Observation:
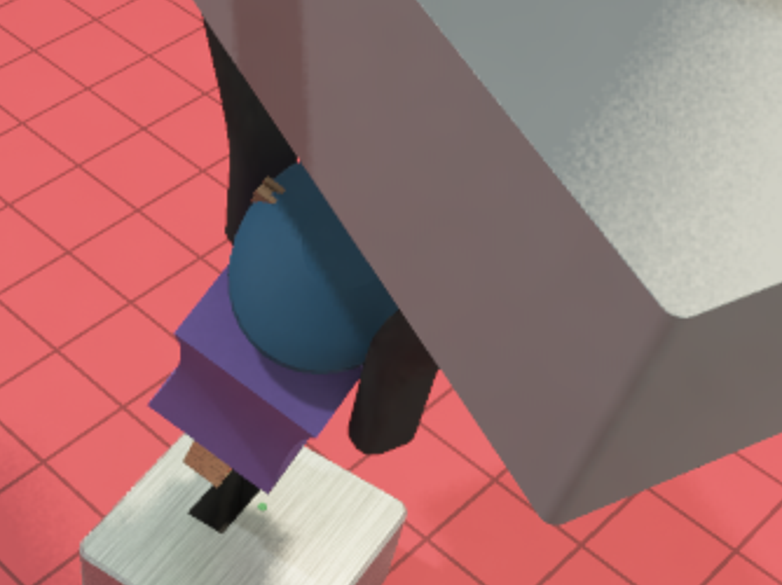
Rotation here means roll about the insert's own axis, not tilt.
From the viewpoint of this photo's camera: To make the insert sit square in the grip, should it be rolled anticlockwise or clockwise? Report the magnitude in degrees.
32 degrees clockwise

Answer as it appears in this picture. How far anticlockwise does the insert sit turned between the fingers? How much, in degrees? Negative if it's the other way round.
32
